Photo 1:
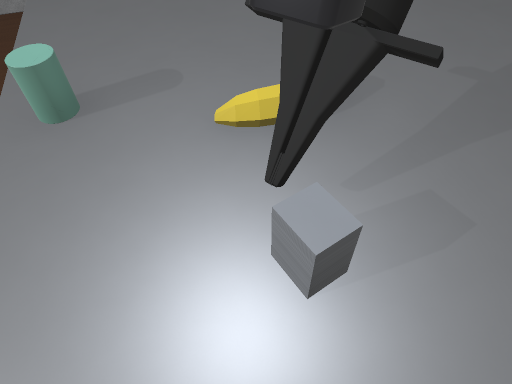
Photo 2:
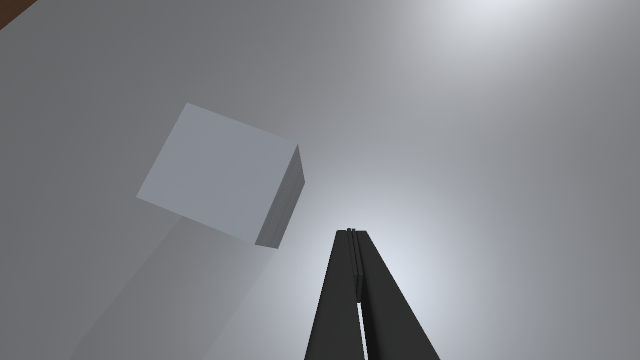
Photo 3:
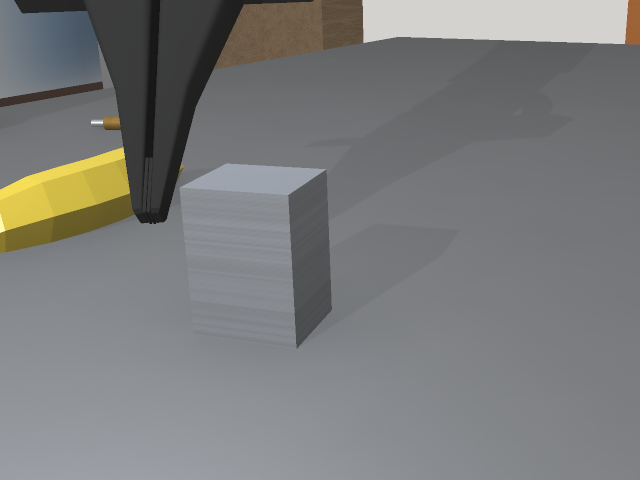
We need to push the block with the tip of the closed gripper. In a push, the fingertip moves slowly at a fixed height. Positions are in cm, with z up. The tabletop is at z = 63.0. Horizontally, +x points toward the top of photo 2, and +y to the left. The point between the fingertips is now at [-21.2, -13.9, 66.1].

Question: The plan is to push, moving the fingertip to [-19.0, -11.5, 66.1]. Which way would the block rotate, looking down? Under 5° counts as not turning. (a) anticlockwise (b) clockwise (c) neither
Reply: a
